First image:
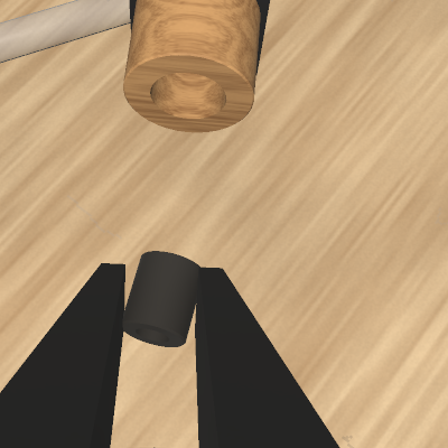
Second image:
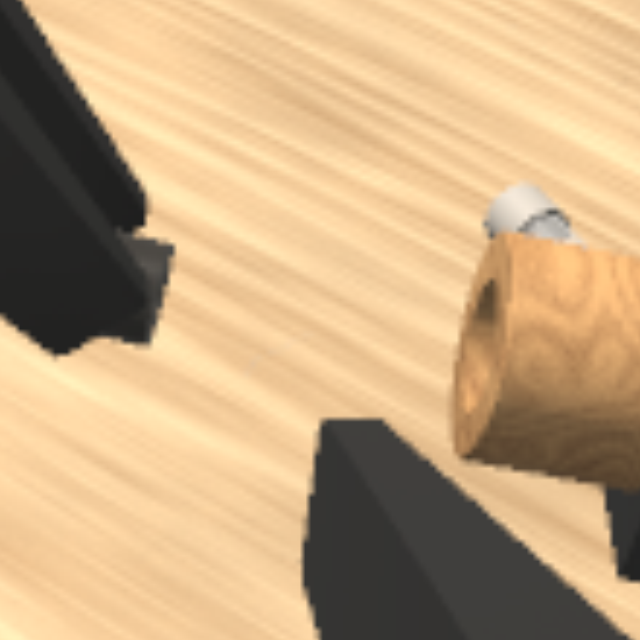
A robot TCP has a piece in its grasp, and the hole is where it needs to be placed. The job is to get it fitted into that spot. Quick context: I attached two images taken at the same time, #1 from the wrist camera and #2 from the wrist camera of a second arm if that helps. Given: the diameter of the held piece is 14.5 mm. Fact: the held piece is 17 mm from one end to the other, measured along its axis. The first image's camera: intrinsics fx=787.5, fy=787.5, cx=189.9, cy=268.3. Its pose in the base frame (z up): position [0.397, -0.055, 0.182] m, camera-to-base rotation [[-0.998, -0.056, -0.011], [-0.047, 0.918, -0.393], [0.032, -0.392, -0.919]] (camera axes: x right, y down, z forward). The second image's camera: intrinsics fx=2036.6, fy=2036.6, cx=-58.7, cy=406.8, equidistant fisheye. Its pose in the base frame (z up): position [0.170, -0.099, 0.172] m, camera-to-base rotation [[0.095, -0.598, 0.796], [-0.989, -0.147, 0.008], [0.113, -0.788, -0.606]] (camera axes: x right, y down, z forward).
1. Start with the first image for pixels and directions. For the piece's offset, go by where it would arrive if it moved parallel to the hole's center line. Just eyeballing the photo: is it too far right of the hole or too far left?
It's too far right.
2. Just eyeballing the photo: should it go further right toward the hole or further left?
It should go further left.
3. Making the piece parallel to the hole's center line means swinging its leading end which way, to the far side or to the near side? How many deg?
1° to the far side
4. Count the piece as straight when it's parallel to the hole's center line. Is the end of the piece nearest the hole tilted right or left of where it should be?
right
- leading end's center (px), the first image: (172, 266)
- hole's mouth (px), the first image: (188, 96)
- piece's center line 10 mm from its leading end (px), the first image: (160, 307)
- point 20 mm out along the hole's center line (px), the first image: (179, 167)
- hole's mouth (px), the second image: (480, 345)
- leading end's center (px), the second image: (160, 295)
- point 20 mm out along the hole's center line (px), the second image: (338, 318)
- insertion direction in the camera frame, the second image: [0.98, 0.18, -0.05]
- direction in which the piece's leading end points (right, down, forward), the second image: [0.95, 0.25, -0.18]
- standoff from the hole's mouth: 44.5 mm
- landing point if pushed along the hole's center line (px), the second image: (478, 354)
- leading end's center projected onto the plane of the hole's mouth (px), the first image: (191, 99)
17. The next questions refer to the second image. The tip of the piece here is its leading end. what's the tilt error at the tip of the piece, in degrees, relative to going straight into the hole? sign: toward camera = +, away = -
+8°
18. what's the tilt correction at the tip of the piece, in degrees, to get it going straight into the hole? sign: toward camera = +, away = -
-8°
